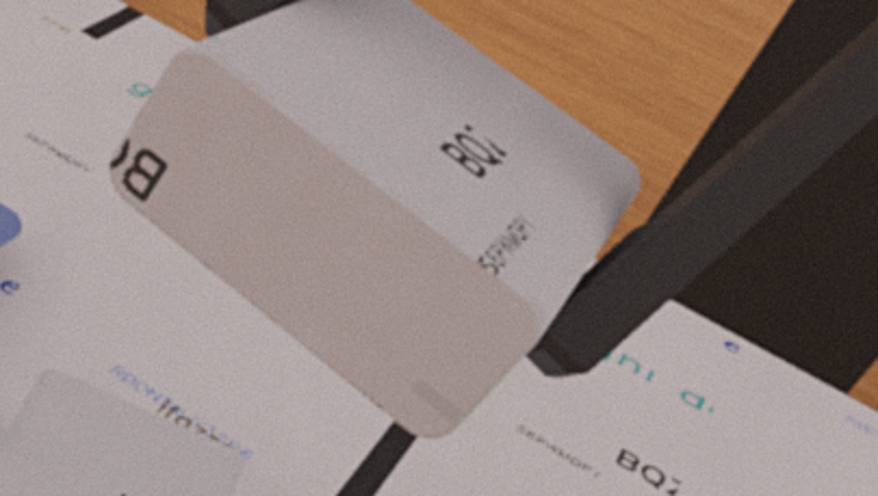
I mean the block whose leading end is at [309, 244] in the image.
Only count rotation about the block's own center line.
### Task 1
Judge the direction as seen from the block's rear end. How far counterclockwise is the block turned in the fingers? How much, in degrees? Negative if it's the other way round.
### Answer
-8.0
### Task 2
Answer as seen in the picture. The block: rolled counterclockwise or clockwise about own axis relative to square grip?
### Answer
counterclockwise
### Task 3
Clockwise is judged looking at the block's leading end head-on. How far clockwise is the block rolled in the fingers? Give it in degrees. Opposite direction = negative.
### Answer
-8.0
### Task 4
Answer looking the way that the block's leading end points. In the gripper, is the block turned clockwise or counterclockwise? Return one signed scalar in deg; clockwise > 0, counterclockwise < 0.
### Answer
+8.0
